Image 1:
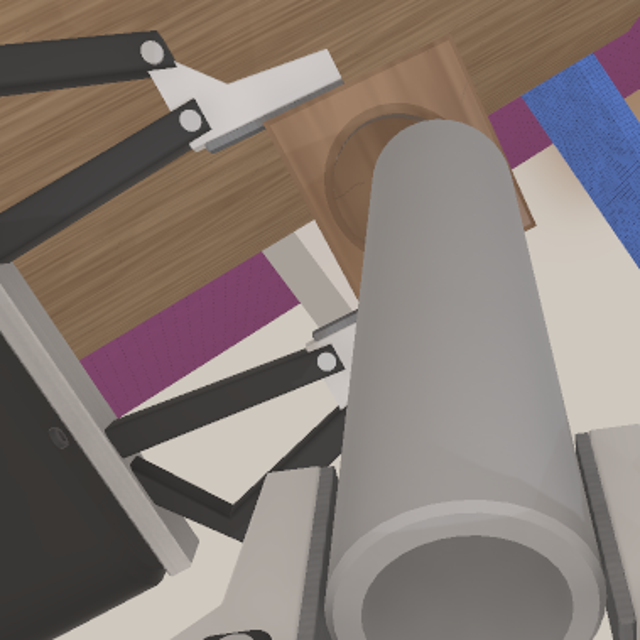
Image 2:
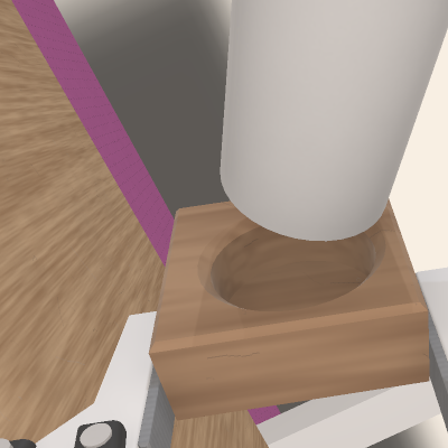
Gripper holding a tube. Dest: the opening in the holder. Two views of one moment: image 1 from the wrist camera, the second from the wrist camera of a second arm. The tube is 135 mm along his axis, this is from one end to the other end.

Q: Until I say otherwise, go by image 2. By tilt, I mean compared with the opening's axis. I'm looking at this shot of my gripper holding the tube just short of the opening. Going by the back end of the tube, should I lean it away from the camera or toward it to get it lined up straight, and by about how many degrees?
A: Away from the camera, 14°
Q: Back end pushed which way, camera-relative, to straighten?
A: Away from the camera.
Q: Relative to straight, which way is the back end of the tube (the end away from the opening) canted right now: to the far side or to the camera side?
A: Camera side
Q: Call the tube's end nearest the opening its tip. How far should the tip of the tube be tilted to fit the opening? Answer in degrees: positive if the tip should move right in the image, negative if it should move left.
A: +16°
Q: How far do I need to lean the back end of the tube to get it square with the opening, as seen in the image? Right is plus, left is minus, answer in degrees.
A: -16°
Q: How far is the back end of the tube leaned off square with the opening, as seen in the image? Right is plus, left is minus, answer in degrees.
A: 16°
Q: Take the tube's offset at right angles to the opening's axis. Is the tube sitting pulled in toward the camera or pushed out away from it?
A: Pushed out away from the camera, 7 mm.
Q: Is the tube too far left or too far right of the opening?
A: right
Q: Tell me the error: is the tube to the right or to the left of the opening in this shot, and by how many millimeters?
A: To the right, 5 millimeters
